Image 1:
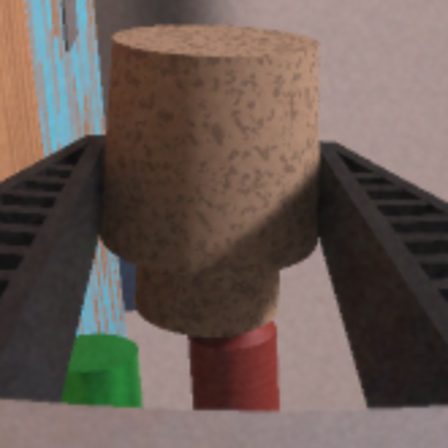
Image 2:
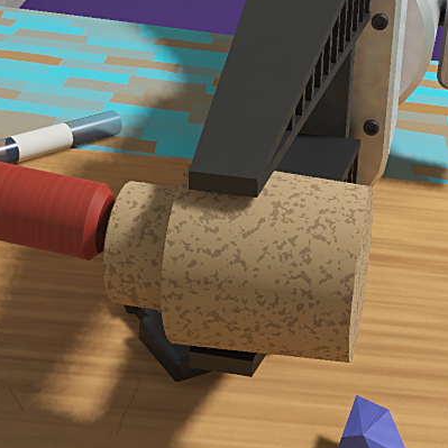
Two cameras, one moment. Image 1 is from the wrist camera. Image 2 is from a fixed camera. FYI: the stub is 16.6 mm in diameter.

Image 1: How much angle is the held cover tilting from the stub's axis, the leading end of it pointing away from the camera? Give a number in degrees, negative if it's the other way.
0

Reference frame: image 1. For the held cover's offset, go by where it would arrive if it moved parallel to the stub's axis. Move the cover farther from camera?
Yes

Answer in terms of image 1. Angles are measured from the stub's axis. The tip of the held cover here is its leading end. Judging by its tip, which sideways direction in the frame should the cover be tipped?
Right

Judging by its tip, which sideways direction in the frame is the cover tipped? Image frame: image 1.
Left

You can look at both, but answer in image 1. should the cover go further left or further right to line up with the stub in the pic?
further right

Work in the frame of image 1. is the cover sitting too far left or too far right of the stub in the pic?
too far left
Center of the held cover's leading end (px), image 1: [206, 307]
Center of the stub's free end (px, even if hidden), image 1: [231, 320]
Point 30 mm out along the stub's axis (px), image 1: [222, 170]
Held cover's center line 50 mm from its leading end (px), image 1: [215, 43]
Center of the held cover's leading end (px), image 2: [123, 242]
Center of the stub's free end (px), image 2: [105, 223]
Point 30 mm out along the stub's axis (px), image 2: [244, 253]
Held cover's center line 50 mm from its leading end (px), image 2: [358, 273]
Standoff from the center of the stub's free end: 3.7 mm
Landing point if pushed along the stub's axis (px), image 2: [107, 238]
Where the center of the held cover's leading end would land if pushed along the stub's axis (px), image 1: [207, 324]

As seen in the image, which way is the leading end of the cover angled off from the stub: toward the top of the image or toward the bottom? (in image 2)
bottom

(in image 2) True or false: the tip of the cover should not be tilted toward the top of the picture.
False
